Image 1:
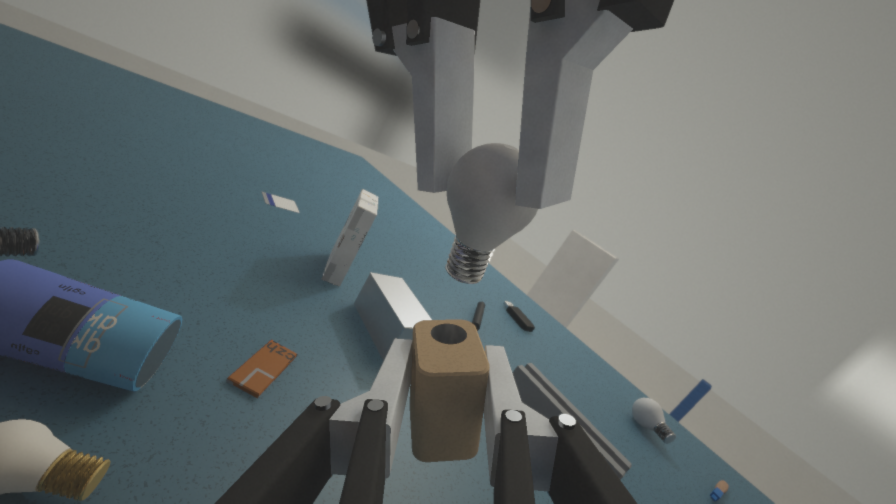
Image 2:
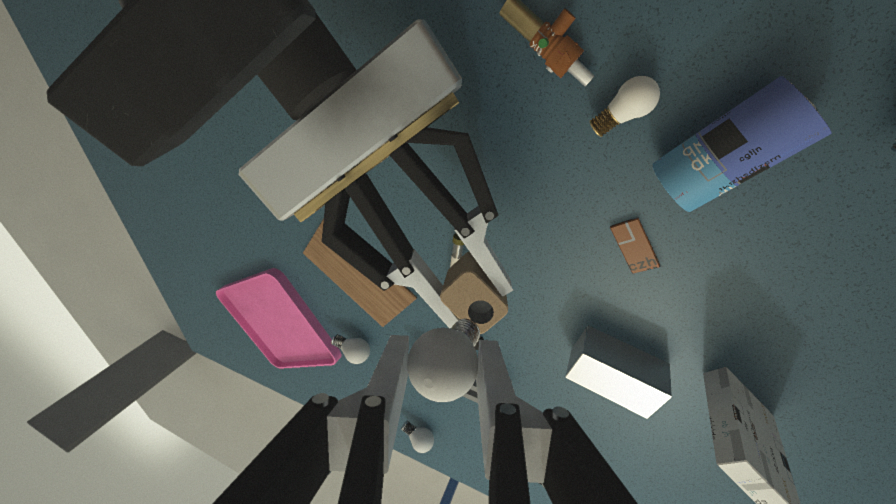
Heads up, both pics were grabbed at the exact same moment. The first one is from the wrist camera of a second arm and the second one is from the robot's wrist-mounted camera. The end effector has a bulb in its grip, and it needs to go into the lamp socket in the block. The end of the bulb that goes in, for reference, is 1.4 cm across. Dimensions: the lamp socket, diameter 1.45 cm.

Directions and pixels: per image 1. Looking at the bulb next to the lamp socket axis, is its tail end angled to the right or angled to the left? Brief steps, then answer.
Leading end at (463, 272)
30 mm back along its center line: (492, 195)
If it were straight, that would be at (471, 187)
The difference has a component of 20.5 px to the right
At about 3.19 px/mm, that's 20.5 / 3.19 = 6.4 mm
Its tail end leans asin(6.4 / 30) = 12° that way, so its leading end points to the left
Final answer: Right
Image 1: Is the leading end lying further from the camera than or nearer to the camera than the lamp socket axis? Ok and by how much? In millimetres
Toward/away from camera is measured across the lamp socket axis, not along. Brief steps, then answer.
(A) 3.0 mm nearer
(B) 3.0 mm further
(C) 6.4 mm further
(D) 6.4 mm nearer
Image 1: leading end at (463, 272), lamp socket at (448, 333)
Image 2: leading end at (467, 331), lamp socket at (480, 312)
Let g be the gap along the axis, d the offset away from image 1's camera, and s the offset to the right in image 1
s ≈ 3.4 mm
In image 1 it looks 21.2 mm out along the axis: 0.84 g + 0.55 d - 0.01 s = 21.2
In image 2 it looks -6.4 mm across the axis (right is positive): 0.56 d - 0.83 s = -6.4
Solving: g = 29.5 mm, d = -6.4 mm
Final answer: D
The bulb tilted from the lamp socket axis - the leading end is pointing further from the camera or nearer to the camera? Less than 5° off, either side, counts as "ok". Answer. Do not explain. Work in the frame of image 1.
Further
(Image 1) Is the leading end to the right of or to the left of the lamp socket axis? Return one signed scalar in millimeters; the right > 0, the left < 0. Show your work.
Leading end at (463, 272), lamp socket at (448, 333)
Gap along the axis ≈ 29.6 mm
Pushed straight in, it lands at (456, 343)
Its miss has a component of 8.7 px to the right
Scale that way ≈ 2.59 px/mm
Offset = 8.7 / 2.59 = 3.4 mm
Final answer: 3.4
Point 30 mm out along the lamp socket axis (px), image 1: (455, 263)
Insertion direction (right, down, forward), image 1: [-0.07, 0.93, 0.36]
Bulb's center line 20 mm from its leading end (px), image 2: (452, 350)
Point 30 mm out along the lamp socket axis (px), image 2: (480, 338)
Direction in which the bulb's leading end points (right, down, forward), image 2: [0.36, -0.23, 0.90]
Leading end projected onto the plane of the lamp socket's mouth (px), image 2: (469, 306)
